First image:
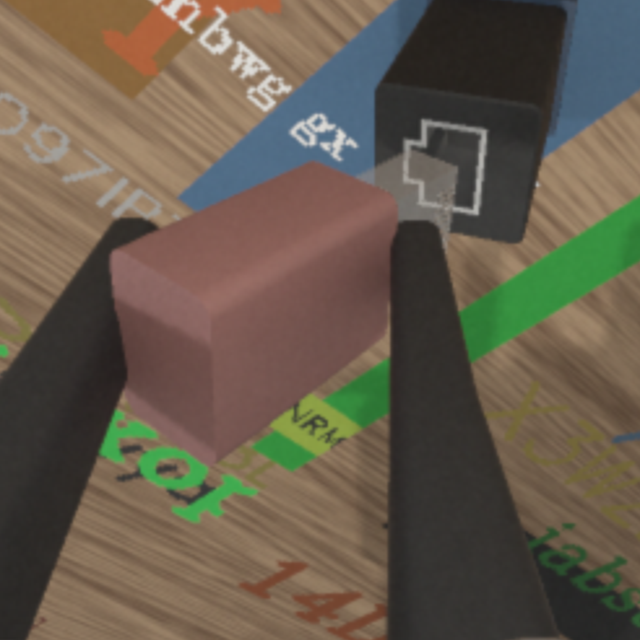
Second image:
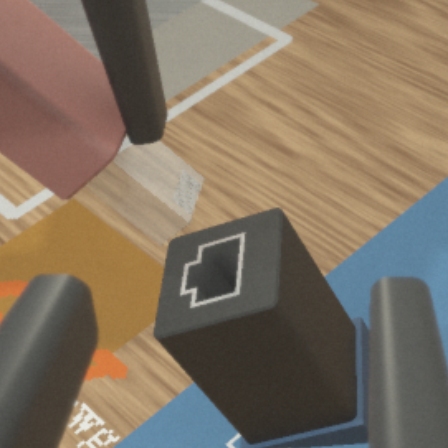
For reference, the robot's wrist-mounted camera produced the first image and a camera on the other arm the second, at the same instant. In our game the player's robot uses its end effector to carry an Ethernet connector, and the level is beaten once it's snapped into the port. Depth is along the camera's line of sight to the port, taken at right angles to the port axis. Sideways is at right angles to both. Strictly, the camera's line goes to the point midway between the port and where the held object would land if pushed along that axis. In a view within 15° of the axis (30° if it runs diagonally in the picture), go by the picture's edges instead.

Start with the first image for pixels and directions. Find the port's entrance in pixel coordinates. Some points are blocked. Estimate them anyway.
[451, 168]
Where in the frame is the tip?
[429, 201]
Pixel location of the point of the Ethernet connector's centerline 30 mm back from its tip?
[243, 312]
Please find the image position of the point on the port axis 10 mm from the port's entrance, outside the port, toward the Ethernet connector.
[433, 211]
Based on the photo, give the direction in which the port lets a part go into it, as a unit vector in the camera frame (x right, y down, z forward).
[0.27, -0.56, 0.78]
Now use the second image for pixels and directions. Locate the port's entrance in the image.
[218, 269]
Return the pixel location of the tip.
[183, 211]
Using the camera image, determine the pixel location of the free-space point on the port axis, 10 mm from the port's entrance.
[188, 228]
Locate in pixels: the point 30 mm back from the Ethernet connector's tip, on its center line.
[19, 79]
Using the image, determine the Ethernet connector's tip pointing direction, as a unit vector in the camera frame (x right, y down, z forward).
[0.67, 0.59, 0.44]
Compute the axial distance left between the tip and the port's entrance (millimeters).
11 mm
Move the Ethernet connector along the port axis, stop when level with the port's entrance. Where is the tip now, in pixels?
[218, 258]
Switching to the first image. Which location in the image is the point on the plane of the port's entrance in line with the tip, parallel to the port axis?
[450, 152]
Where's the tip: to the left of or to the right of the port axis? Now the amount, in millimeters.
left, 1 mm
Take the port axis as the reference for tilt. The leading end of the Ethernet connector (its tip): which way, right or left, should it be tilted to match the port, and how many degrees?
Left, 23°
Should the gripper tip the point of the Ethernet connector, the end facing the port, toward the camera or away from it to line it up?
Toward the camera
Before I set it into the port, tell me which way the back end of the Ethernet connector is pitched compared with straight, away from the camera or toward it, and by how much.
Toward the camera by 3°
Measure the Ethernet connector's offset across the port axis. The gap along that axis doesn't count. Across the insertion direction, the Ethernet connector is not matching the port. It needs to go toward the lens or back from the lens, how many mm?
Back from the lens, 2 mm.
